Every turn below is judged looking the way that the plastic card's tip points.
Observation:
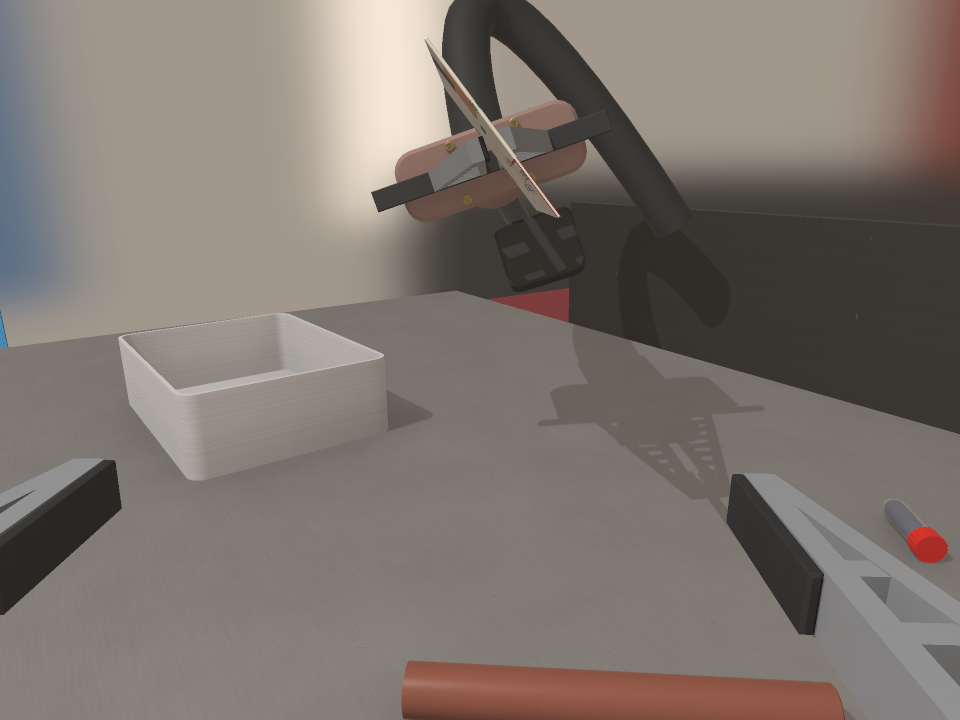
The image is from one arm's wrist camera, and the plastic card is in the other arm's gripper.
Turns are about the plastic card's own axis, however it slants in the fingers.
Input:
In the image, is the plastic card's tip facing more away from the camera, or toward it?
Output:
toward

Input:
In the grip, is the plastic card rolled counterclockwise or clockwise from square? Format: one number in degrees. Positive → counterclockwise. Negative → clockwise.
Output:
-20
